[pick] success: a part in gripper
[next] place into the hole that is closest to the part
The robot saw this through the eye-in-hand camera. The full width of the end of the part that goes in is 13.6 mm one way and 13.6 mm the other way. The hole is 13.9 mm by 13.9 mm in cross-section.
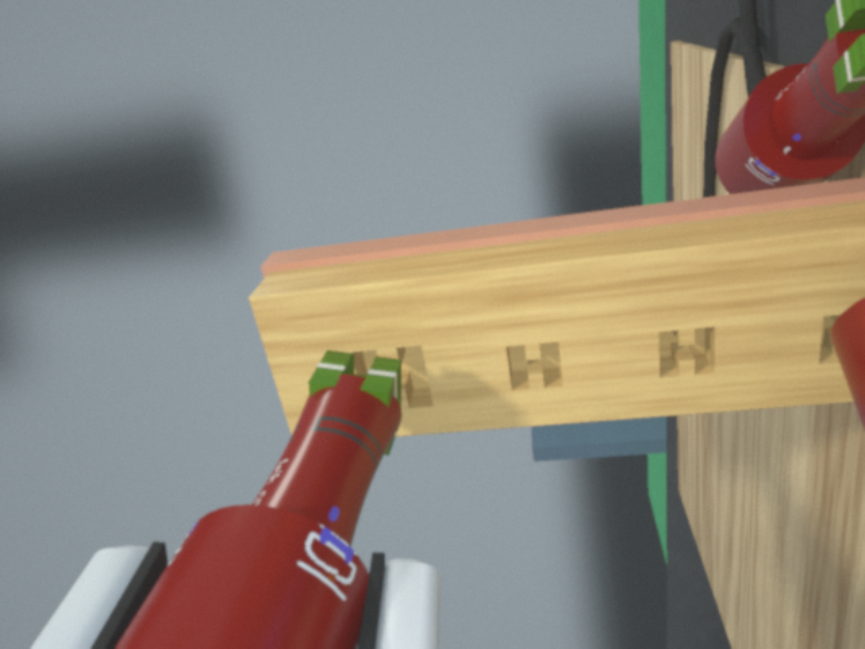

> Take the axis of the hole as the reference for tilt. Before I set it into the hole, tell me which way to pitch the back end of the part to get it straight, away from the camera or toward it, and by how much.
Toward the camera by 5°
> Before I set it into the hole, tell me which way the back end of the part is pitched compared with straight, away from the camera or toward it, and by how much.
Away from the camera by 5°
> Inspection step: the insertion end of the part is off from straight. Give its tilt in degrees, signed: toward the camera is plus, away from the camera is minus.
5°
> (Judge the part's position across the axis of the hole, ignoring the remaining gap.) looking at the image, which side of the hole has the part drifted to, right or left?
left
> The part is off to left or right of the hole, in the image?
Left
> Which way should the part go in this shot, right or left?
It should go right.
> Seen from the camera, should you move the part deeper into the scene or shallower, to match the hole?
Deeper
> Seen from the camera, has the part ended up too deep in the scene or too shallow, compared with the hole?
Too shallow
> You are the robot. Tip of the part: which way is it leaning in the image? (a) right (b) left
a
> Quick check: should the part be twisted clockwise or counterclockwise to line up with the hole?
counterclockwise
